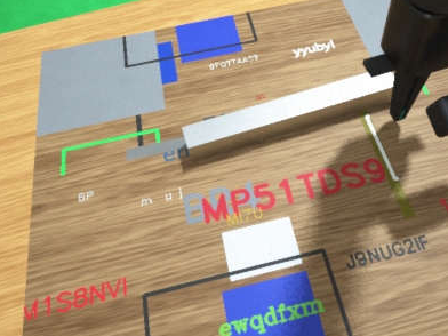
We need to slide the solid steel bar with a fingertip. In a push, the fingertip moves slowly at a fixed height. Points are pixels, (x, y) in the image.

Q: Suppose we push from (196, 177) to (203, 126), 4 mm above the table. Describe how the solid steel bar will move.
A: It slides, and turns clockwise by about 15° (seen from above).
